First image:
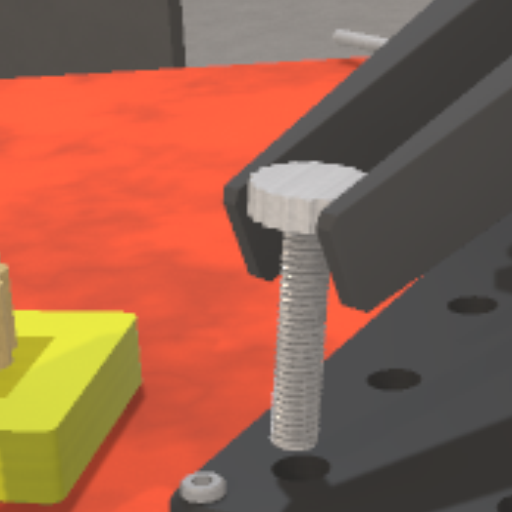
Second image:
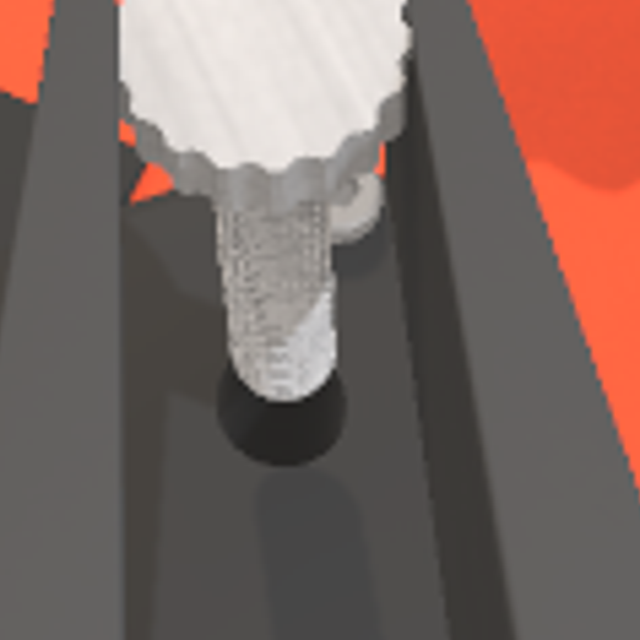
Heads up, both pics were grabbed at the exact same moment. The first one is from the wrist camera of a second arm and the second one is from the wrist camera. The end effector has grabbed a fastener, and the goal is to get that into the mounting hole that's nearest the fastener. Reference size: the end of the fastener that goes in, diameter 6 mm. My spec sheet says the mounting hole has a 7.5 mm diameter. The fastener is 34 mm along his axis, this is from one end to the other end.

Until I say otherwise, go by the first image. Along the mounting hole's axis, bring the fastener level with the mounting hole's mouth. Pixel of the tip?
[295, 470]
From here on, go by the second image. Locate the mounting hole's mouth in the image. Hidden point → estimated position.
[281, 403]
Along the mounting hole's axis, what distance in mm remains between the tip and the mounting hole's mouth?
4.1 mm
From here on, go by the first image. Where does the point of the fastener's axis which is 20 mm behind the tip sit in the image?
[303, 292]
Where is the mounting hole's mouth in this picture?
[300, 467]
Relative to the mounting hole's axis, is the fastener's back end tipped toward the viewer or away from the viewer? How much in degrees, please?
toward, 0.9°
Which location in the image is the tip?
[293, 441]
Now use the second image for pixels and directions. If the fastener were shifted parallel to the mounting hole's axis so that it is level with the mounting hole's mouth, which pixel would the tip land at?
[280, 388]
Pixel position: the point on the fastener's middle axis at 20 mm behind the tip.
[270, 176]
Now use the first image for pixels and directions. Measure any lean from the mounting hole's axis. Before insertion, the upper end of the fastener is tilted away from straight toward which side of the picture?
Right
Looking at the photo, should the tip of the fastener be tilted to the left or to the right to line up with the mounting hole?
To the right.
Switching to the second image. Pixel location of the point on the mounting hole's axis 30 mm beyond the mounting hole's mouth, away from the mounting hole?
[307, 102]
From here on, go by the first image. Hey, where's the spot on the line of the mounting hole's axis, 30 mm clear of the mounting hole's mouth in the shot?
[289, 243]
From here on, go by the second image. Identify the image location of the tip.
[283, 351]
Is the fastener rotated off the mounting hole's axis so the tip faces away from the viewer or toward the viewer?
away
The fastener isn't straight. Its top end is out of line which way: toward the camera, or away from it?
toward
